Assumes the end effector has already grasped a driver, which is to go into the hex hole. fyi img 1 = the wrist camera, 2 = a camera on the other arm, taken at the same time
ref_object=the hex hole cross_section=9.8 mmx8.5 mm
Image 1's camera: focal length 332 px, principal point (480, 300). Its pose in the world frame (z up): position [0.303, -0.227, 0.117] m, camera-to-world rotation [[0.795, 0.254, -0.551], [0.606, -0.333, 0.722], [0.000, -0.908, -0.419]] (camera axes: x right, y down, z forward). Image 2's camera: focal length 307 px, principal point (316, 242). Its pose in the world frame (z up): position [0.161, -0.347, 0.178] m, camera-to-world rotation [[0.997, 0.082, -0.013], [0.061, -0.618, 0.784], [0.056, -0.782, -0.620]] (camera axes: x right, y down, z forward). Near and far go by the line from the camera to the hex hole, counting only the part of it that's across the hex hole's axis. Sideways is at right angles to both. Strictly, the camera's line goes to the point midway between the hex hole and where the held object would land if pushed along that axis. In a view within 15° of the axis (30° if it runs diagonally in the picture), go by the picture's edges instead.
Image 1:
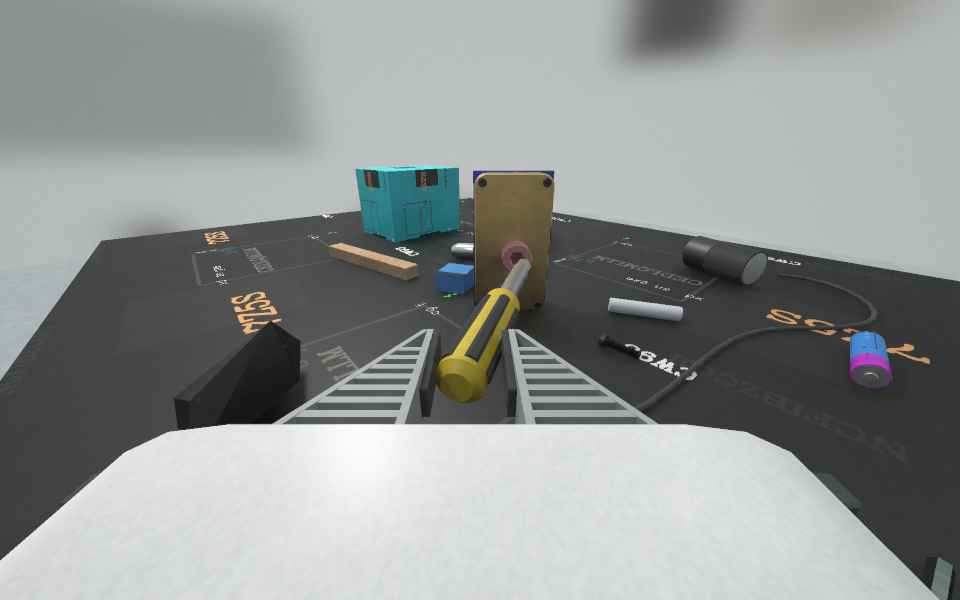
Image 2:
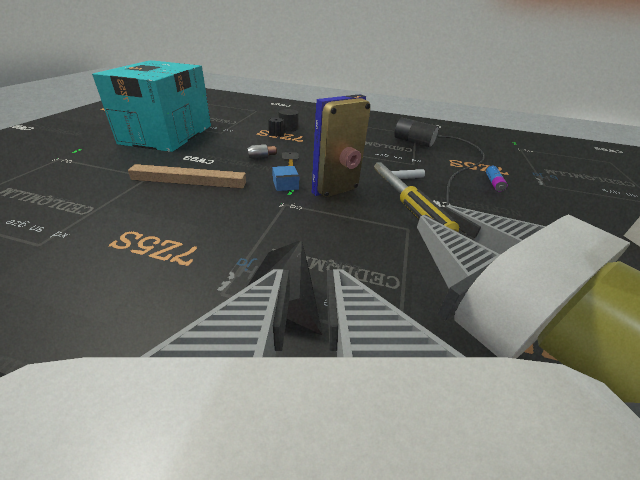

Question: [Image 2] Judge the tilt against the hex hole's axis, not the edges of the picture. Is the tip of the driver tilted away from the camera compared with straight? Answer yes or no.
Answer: yes

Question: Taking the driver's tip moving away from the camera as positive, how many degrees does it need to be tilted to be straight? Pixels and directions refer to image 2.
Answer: -14°

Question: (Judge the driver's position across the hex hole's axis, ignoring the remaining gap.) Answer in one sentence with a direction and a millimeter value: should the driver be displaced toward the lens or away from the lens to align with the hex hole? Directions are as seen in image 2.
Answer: It should be displaced 4.0 mm away from the lens.

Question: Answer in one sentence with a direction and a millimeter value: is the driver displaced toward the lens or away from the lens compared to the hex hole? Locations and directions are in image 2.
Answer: It is displaced 4.0 mm toward the lens.

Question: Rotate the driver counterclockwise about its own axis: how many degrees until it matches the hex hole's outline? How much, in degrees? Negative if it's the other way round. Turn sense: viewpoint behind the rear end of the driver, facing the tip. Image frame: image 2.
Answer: 0

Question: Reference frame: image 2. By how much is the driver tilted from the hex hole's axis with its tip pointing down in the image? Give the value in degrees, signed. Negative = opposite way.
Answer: -8

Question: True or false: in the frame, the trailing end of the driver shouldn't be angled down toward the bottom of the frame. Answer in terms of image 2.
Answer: True

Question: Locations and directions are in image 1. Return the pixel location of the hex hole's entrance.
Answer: (517, 259)

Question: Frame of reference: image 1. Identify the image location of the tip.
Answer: (523, 265)

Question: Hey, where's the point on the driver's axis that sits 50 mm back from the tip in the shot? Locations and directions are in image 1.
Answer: (505, 298)

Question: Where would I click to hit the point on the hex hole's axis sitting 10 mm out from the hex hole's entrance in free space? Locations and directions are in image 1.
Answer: (518, 263)

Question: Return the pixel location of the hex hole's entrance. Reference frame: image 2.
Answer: (353, 160)

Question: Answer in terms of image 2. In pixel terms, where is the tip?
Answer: (377, 166)

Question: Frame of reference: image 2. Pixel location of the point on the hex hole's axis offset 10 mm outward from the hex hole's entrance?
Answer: (360, 163)

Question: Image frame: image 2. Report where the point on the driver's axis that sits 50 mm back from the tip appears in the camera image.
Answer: (403, 190)

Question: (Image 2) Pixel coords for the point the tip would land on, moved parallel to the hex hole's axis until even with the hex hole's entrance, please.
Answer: (354, 153)

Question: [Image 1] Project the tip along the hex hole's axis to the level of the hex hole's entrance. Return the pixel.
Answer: (517, 248)

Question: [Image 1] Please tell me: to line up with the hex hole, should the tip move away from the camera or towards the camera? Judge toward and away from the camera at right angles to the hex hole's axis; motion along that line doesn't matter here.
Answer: Away

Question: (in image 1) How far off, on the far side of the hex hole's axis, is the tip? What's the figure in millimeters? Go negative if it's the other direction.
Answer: -7.2
